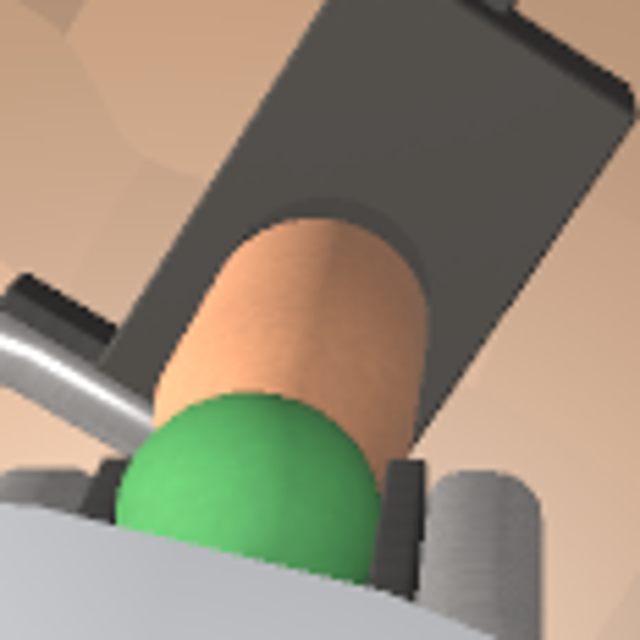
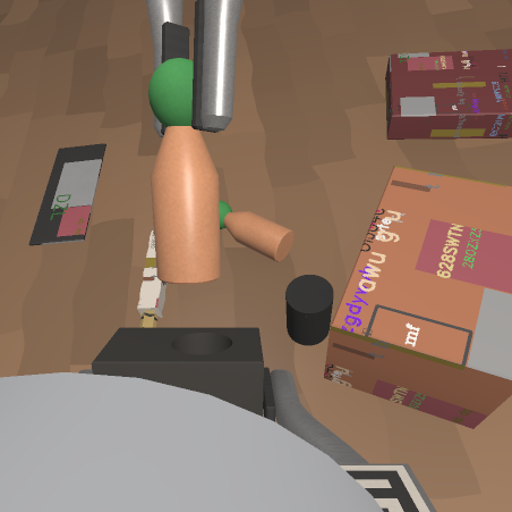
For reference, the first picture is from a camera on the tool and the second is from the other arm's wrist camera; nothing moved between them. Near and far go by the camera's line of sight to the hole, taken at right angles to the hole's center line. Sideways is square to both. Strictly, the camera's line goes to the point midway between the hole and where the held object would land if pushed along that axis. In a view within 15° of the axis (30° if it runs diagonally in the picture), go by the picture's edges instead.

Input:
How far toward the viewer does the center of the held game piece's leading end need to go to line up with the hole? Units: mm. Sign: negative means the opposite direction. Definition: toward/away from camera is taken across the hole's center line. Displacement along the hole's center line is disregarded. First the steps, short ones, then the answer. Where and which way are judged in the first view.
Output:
The first view: leading end at (319, 323), hole at (328, 295)
The second view: leading end at (189, 277), hole at (202, 342)
Let g be the gap along the axis, d the offset away from the first view's camera, and s the offset to the right in the first view
s ≈ 0.0 mm
In the first view it looks 2.2 mm out along the axis: 0.27 g + 0.96 d = 2.2
In the second view it looks 16.5 mm out along the axis: 0.93 g + 0.05 d + 0.36 s = 16.5
Solving: g = 17.9 mm, d = -2.7 mm
Answer: -2.7
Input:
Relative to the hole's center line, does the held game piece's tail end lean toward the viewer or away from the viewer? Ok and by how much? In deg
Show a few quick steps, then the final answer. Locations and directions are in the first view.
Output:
If it were straight, the held game piece would be seen about 17° from end-on
It's seen about 16° from end-on
Its tail end leans 17 - 16 = 1° toward the viewer, so its leading end points away from the viewer
Answer: Toward, 1°
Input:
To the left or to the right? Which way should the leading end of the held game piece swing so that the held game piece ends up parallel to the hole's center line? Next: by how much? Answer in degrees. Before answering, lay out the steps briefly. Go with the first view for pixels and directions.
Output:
Leading end at (319, 323)
30 mm back along its center line: (271, 460)
If it were straight, that would be at (268, 460)
The difference has a component of 2.5 px to the right
At about 17.31 px/mm, that's 2.5 / 17.31 = 0.1 mm
Its tail end leans asin(0.1 / 30) = 0° that way
Answer: 0°
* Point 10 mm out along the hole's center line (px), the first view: (316, 328)
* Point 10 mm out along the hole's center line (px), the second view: (201, 306)
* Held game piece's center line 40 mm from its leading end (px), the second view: (181, 97)
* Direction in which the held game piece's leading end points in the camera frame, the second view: [0.00, 0.94, 0.35]
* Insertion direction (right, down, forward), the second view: [0.00, 0.93, 0.36]
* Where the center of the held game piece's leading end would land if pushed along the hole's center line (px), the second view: (191, 343)
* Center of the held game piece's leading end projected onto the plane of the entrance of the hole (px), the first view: (340, 264)
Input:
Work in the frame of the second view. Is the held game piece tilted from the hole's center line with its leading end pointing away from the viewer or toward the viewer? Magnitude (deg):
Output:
0°
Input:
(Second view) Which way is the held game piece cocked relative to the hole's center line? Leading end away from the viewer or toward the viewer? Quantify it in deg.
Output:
0°
